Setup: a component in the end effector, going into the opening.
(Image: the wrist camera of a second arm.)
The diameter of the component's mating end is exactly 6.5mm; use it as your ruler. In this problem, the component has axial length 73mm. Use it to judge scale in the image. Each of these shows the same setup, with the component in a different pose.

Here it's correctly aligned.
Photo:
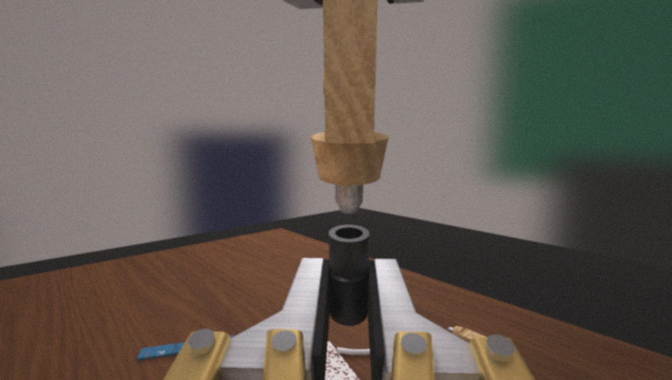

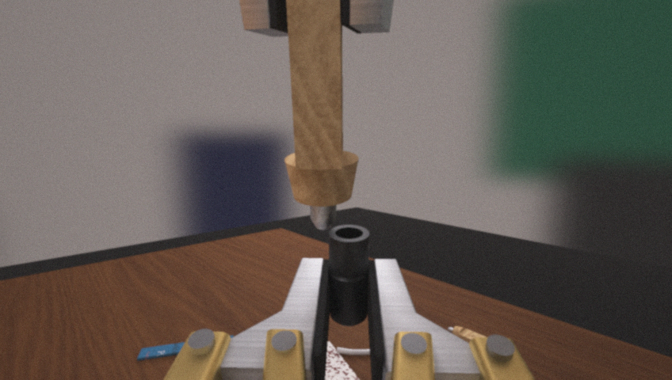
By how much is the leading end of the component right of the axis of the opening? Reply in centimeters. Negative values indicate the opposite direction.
-0.6
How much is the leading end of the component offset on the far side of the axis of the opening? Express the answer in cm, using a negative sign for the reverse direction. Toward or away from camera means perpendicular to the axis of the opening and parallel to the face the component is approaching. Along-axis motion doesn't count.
+0.3
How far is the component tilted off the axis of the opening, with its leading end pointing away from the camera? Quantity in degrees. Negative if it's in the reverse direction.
+2.7
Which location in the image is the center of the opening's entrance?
[349, 232]

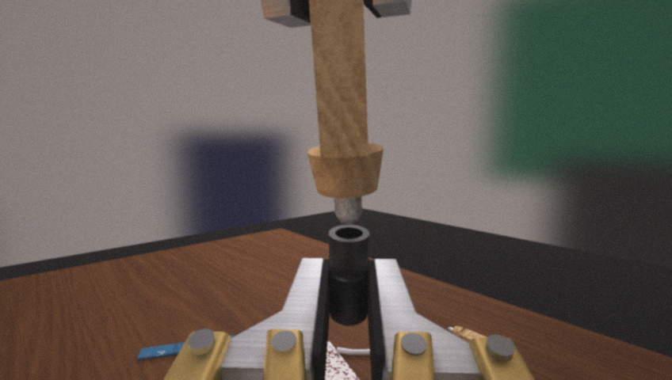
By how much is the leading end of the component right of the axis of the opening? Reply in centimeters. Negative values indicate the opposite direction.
0.0
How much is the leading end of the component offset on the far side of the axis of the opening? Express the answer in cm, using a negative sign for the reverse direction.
0.0
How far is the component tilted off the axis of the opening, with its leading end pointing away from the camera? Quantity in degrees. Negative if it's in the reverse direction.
-0.7
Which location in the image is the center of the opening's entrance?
[349, 232]

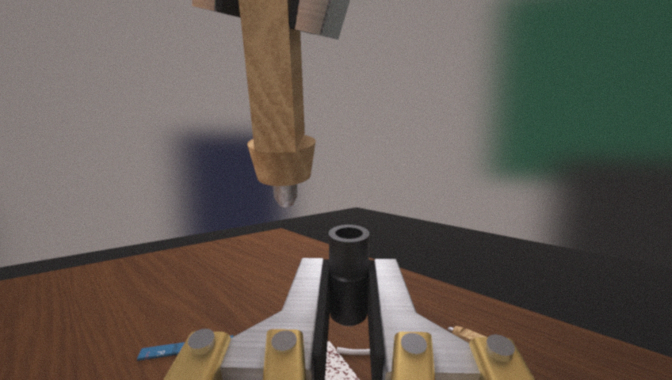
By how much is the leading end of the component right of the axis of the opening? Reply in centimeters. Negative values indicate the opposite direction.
-1.6
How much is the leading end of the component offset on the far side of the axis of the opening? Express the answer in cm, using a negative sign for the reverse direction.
+1.4
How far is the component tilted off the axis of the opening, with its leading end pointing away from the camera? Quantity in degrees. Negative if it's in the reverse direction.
+5.9
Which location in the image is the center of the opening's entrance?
[349, 232]

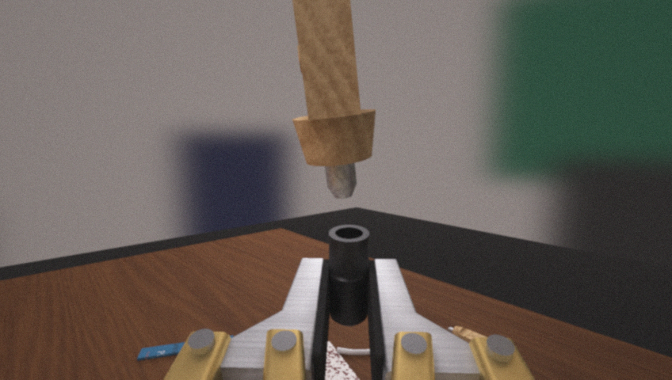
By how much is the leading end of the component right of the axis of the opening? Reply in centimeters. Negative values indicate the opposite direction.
-0.1
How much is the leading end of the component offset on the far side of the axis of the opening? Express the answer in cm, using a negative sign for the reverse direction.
-0.5
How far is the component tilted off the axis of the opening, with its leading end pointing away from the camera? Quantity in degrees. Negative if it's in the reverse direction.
-1.6
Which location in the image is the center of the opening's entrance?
[349, 232]

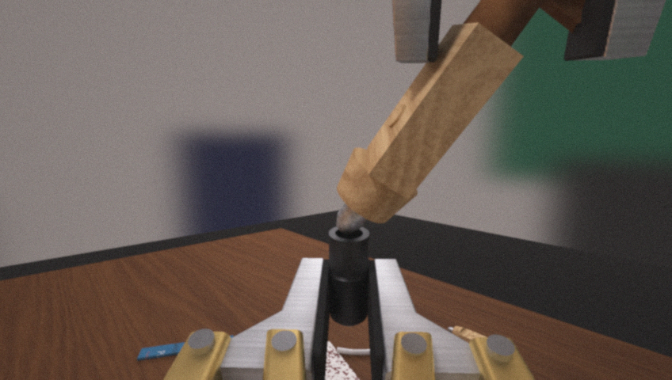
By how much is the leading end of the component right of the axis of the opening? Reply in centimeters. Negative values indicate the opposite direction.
-0.1
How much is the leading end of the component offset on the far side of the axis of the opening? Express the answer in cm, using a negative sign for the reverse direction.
0.0
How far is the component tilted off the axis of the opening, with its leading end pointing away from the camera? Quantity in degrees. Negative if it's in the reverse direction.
+8.1
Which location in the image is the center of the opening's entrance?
[349, 232]

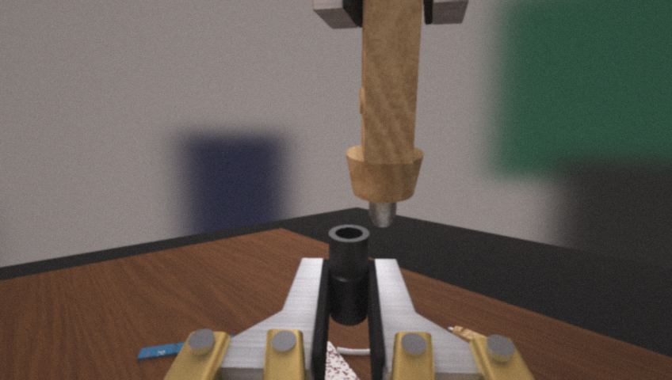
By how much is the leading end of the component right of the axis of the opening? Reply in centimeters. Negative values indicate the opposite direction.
+0.8
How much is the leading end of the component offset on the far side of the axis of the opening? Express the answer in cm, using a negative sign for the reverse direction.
+0.1
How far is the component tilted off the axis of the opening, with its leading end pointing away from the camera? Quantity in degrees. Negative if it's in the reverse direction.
+3.5
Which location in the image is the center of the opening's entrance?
[349, 232]

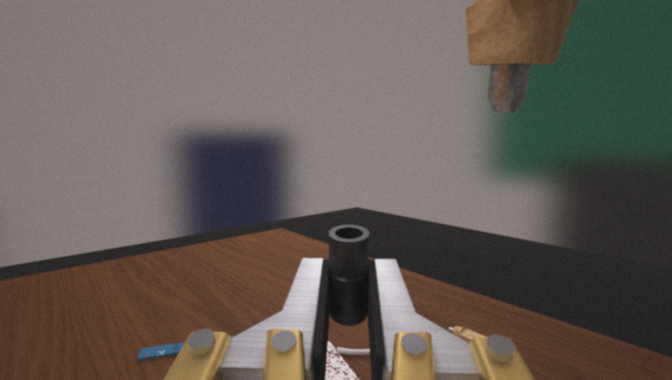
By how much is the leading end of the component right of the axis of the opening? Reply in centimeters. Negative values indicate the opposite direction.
+3.0
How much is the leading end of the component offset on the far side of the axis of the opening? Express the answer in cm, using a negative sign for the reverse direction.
-0.3
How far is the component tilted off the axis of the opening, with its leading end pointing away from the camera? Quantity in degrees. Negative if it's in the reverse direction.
+0.6
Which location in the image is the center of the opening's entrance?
[349, 232]
